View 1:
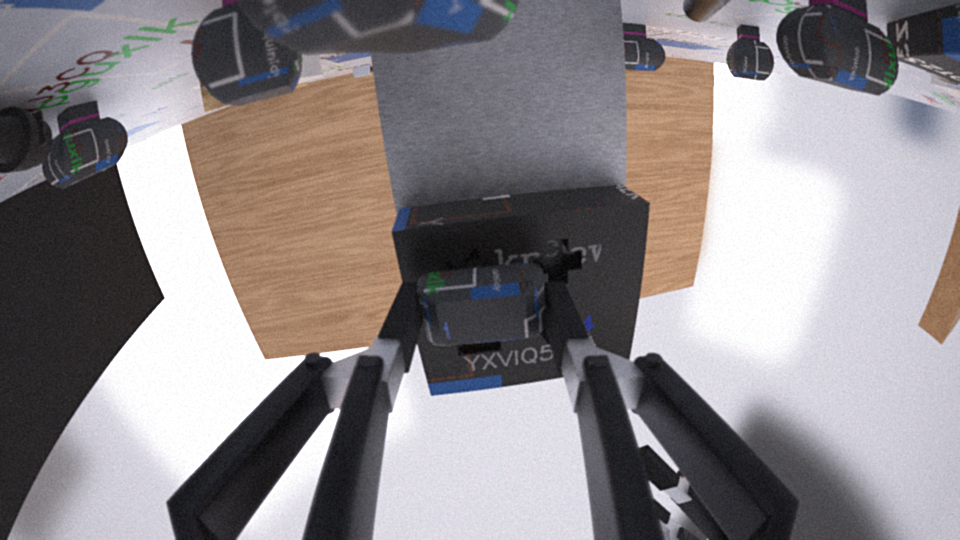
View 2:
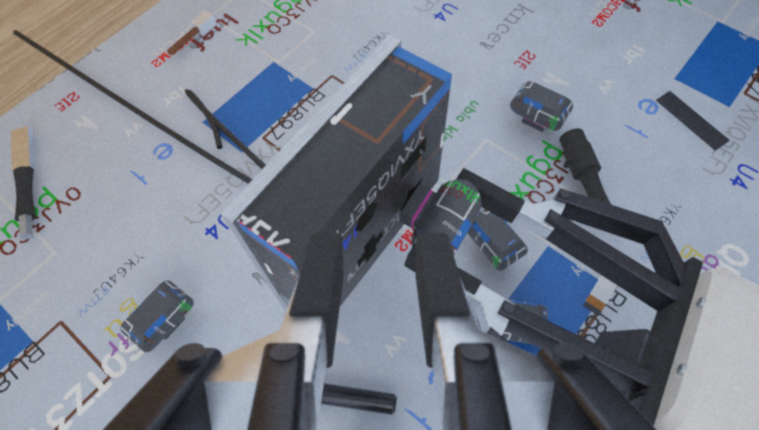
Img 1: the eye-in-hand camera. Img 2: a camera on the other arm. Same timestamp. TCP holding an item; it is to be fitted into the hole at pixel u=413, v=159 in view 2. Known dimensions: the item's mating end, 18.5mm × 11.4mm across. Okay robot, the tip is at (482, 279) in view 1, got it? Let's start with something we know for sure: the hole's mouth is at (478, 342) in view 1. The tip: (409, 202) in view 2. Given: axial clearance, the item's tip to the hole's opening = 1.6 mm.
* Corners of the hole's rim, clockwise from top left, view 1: (455, 334), (499, 328), (501, 349), (458, 355)
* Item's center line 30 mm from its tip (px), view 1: (482, 317)
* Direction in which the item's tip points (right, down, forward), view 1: [0.00, -0.39, 0.92]
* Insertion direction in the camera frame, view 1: [-0.09, -0.46, 0.88]
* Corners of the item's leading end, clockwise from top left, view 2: (419, 184), (416, 193), (399, 220), (401, 211)
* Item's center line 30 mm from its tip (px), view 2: (461, 232)
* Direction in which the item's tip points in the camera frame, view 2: [-0.85, -0.49, 0.17]
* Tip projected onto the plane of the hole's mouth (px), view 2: (406, 200)
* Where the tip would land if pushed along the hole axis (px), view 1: (482, 277)
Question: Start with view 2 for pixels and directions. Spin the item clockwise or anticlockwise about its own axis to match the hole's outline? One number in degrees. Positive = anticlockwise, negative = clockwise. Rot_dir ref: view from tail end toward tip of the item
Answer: -1
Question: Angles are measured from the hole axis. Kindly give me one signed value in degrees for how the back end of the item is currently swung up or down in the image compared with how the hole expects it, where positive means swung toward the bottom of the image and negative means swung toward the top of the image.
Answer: -2°
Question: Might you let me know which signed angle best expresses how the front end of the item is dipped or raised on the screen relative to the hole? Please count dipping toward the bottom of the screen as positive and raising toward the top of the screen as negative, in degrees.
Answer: +2°
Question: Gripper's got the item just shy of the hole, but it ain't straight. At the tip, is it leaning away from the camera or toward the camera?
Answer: Toward
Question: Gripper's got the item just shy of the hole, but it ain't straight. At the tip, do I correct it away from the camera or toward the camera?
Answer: Away
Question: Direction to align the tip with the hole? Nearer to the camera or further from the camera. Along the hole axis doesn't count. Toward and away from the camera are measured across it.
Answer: Nearer
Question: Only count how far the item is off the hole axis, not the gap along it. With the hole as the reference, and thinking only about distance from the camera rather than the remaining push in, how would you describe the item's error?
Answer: Further from the camera than the target
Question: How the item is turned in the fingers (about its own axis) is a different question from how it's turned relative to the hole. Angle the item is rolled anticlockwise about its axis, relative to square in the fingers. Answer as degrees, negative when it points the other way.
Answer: +6
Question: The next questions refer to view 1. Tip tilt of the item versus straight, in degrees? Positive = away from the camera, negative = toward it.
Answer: +6°
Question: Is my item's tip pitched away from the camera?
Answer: Yes.
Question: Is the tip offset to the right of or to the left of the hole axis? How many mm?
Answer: Right, 5.8 mm
